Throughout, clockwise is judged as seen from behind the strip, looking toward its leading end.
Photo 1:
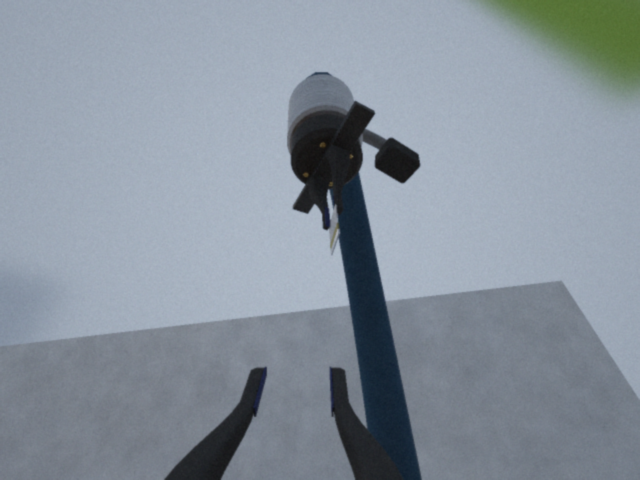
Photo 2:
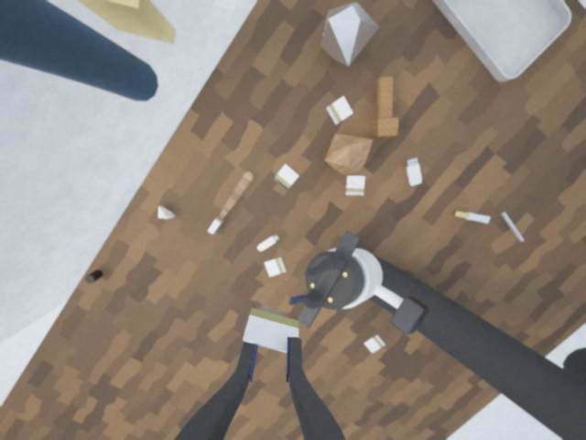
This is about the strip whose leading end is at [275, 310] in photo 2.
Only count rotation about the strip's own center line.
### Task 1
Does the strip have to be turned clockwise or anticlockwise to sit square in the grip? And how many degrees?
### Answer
18 deg anticlockwise
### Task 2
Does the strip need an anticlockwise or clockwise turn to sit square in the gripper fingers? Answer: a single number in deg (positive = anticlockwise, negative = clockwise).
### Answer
+18
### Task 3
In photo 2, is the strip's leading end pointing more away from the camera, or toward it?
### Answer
Away
